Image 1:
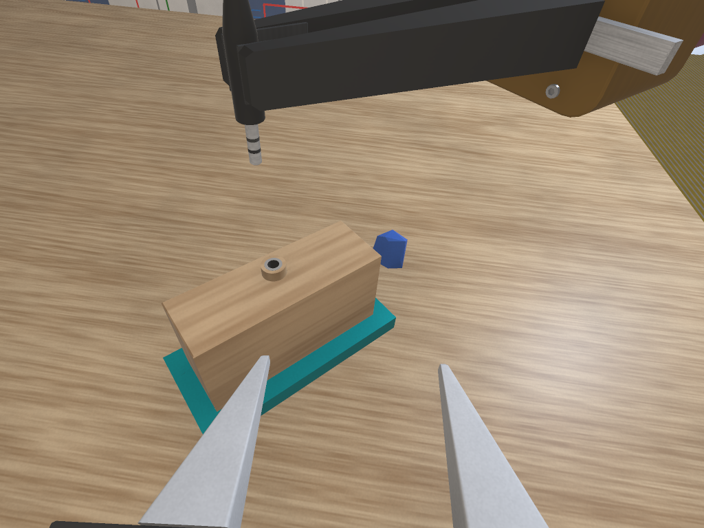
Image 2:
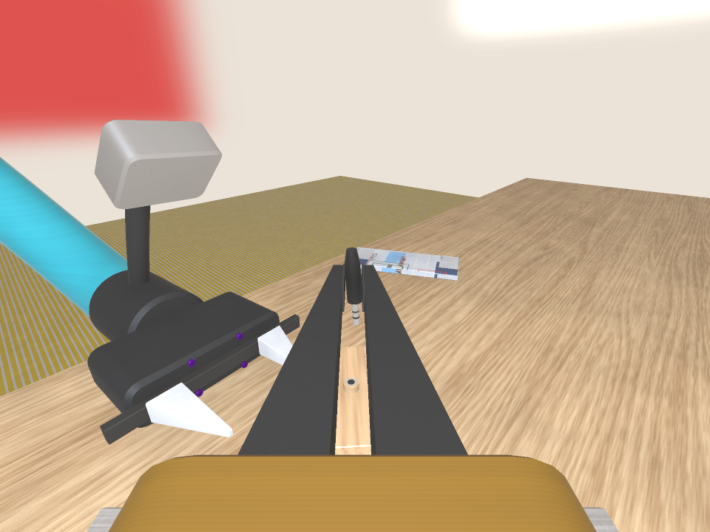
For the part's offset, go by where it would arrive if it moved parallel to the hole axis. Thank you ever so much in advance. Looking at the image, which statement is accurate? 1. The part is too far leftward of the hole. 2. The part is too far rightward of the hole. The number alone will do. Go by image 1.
1
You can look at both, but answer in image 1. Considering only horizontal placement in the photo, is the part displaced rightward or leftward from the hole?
It's displaced leftward.
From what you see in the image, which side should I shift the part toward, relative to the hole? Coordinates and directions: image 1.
The right
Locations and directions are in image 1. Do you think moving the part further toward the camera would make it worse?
No
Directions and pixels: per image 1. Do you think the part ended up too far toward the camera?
No
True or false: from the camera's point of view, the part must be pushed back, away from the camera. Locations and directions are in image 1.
False
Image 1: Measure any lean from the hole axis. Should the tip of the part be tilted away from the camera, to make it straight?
No
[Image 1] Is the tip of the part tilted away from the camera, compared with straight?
Yes
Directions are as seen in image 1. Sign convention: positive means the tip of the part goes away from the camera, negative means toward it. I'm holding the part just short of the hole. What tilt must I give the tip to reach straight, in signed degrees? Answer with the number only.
-3
